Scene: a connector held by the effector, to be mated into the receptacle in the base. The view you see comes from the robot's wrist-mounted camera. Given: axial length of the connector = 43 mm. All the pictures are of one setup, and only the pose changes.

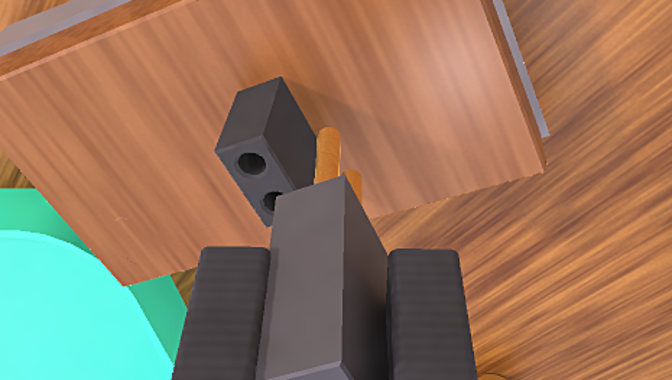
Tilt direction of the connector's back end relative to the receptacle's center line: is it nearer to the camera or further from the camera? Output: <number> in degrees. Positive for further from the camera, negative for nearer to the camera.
-1

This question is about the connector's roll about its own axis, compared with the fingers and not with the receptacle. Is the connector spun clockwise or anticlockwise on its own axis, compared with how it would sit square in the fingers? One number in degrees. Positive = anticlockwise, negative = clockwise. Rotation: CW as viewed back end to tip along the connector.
23
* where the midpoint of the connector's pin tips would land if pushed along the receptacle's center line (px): [341, 150]
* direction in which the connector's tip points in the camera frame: [0.01, -0.61, 0.79]
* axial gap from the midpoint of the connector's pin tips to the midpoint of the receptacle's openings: 1.6 mm

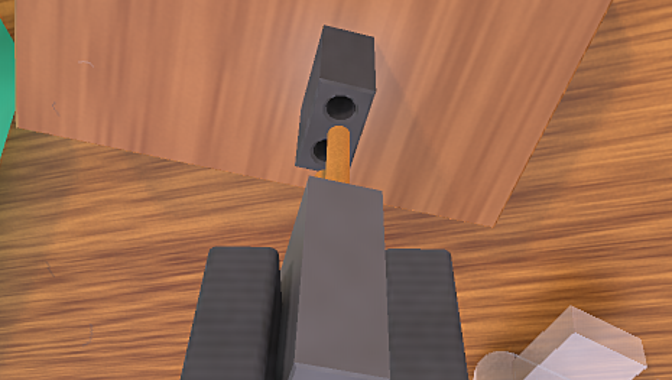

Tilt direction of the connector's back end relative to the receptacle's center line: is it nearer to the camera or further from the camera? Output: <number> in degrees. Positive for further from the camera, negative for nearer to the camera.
0

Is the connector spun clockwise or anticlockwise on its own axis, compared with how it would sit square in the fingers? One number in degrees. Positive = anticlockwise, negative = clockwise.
-14
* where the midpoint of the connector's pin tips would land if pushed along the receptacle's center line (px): [332, 134]
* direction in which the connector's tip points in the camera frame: [0.01, -0.61, 0.79]
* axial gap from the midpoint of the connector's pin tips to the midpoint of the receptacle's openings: 5.6 mm

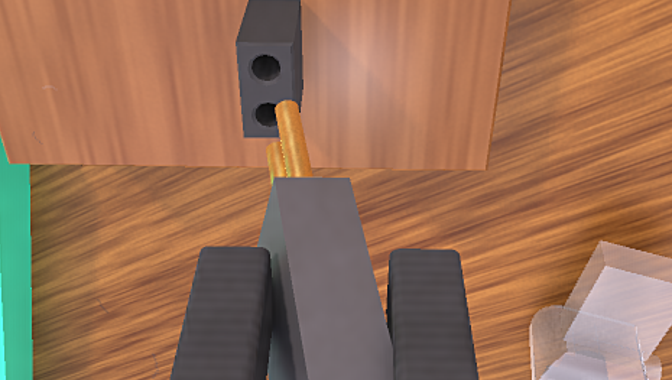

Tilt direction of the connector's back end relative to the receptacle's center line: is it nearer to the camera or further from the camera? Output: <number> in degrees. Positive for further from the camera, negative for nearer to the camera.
12

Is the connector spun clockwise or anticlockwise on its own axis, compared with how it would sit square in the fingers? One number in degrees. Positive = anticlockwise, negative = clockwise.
-13
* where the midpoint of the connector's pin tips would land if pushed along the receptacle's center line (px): [287, 92]
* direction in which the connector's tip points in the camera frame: [-0.19, -0.75, 0.63]
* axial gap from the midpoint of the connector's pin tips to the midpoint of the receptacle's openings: 10.4 mm

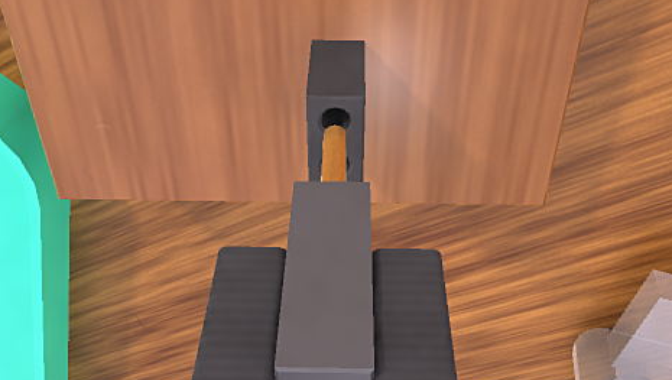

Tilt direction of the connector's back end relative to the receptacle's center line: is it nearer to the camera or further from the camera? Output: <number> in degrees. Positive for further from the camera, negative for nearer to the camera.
0

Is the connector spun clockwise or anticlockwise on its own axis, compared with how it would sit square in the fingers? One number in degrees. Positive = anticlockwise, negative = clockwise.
0
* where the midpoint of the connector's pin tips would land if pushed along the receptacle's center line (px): [335, 144]
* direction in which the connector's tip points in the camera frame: [0.01, -0.61, 0.79]
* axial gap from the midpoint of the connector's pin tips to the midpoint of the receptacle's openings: 3.0 mm

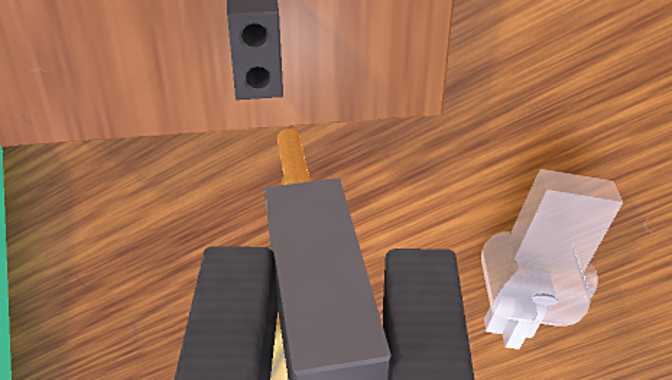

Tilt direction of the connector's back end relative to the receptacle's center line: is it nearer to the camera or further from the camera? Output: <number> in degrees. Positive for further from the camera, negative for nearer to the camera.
0

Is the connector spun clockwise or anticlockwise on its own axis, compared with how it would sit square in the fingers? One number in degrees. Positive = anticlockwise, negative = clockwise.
1
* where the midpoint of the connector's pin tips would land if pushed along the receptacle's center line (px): [278, 70]
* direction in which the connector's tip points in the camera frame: [-0.18, -0.59, 0.78]
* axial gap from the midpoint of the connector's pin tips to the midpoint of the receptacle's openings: 25.7 mm

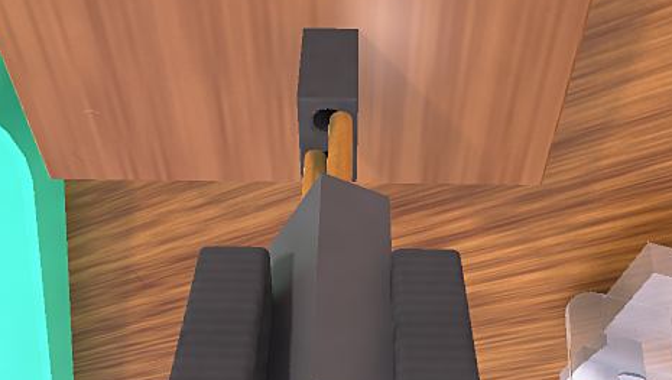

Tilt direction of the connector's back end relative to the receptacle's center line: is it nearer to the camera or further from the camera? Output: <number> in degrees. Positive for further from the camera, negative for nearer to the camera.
0

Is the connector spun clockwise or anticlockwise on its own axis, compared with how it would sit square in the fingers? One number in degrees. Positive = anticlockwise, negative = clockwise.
-27
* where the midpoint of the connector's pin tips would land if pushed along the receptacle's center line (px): [328, 135]
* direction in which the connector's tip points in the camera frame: [0.01, -0.70, 0.71]
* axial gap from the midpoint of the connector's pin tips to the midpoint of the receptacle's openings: 0.8 mm
